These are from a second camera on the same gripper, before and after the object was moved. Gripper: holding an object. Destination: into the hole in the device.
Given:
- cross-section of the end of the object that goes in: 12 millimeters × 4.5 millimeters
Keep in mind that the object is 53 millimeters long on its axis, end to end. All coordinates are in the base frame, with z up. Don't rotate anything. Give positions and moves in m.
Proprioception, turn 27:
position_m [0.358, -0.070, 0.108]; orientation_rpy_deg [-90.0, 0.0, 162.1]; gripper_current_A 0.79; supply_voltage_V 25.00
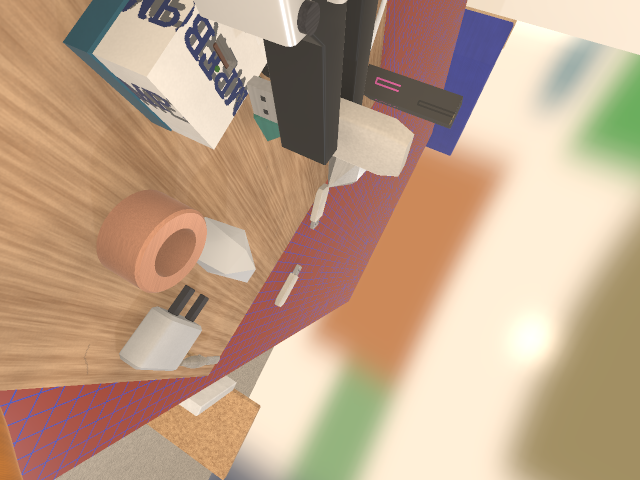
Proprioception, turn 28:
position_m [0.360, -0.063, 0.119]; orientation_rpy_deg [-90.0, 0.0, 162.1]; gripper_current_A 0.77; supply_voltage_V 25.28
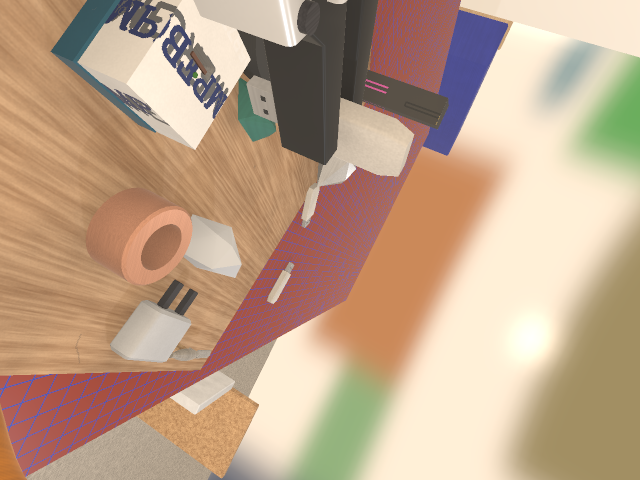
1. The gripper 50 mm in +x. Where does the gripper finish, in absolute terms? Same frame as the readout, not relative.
[0.410, -0.063, 0.119]

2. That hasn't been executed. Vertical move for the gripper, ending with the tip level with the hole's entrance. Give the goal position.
[0.360, -0.063, 0.096]
